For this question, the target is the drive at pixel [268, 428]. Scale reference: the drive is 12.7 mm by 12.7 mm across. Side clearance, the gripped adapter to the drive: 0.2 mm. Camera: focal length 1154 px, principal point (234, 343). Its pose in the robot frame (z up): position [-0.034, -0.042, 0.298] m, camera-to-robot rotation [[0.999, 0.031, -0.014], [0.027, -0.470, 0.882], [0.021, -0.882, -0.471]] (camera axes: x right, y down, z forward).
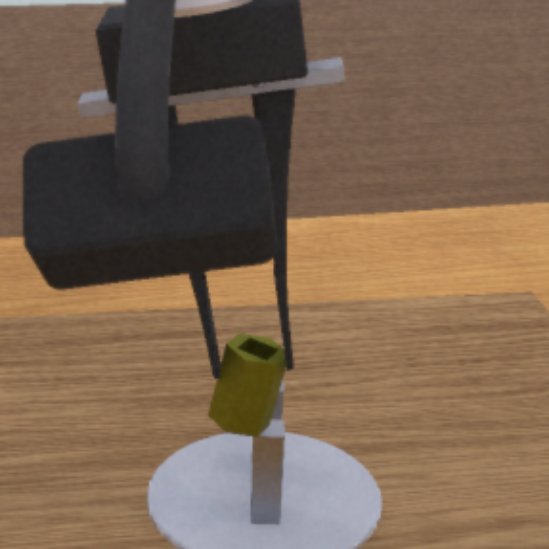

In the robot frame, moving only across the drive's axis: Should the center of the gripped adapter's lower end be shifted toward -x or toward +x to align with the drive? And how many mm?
+x, 12.3 mm

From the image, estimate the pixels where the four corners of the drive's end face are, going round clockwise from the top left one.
(253, 419), (284, 420), (284, 437), (253, 436)

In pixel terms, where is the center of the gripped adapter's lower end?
(238, 420)

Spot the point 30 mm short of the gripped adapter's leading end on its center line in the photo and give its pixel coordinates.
(256, 355)

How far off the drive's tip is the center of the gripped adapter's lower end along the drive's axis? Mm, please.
5.6 mm

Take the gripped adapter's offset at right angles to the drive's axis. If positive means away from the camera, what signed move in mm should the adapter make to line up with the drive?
+4.1 mm

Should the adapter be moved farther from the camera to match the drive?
Yes

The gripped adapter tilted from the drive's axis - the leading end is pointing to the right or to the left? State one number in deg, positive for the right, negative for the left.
-11.8

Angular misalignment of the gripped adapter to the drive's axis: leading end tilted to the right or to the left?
Left

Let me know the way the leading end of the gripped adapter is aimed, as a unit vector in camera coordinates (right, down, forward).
[-0.23, 0.87, 0.44]

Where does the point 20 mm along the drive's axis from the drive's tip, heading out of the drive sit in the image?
(270, 385)

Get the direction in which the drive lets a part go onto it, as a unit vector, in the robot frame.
[0.00, 0.00, -1.00]

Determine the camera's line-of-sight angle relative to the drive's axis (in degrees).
57.8°

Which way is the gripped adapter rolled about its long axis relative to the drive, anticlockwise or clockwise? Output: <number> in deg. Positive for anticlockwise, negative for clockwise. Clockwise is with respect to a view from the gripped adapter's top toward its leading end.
-22.6

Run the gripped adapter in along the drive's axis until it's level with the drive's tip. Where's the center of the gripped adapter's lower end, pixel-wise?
(238, 432)

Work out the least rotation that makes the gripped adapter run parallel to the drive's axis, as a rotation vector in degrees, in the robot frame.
[2, -12, 0]
